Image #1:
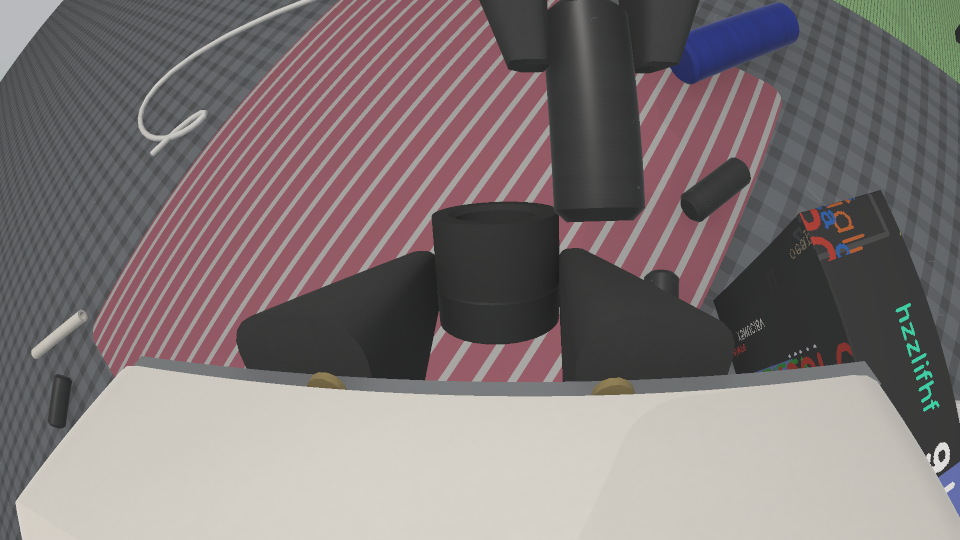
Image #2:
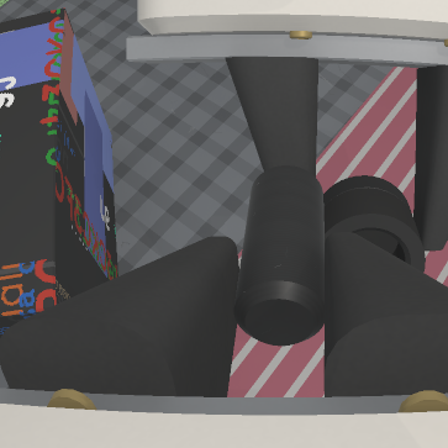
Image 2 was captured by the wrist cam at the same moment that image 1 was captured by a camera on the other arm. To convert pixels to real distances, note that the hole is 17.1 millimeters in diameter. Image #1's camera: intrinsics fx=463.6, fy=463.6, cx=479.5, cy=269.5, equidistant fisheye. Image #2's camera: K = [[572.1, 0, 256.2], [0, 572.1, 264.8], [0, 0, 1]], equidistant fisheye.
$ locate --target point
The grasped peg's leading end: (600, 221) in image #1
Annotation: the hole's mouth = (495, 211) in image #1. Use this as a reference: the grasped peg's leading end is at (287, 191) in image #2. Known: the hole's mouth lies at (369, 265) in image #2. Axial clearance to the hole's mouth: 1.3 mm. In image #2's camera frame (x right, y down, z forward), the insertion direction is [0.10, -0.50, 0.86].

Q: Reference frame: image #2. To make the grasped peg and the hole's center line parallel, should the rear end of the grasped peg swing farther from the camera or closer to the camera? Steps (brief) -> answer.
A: If it were straight, the grasped peg would be seen about 23° from end-on
It's seen about 34° from end-on
Its rear end leans 34 - 23 = 11° farther from the camera, so its tip points closer to the camera
So: Closer

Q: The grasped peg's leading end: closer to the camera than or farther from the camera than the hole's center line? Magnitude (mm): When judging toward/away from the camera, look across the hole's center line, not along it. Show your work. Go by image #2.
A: Image #2: tip at (287, 191), hole at (369, 265)
Image #1: tip at (600, 221), hole at (495, 211)
Let g be the gap along the axis, d the offset away from image #2's camera, and s the offset to the right in image #2
s ≈ -17.6 mm
In image #2 it looks -18.2 mm out along the axis: 0.5 g + 0.86 d + 0.11 s = -18.2
In image #1 it looks -2.2 mm out along the axis: 0.98 g + 0.17 d = -2.2
Solving: g = 1.2 mm, d = -19.6 mm
So: 19.6 mm closer
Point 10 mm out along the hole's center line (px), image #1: (492, 163)
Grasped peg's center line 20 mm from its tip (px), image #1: (592, 103)
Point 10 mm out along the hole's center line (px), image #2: (372, 288)
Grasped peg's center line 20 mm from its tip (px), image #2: (283, 251)
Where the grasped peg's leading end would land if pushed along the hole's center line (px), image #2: (287, 188)
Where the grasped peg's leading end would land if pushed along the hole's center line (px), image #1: (600, 228)

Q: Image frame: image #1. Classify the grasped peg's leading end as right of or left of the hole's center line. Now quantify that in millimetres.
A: 19.3 mm right

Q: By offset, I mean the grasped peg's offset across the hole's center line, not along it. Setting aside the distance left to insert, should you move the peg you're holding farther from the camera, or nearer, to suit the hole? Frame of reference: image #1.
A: Farther
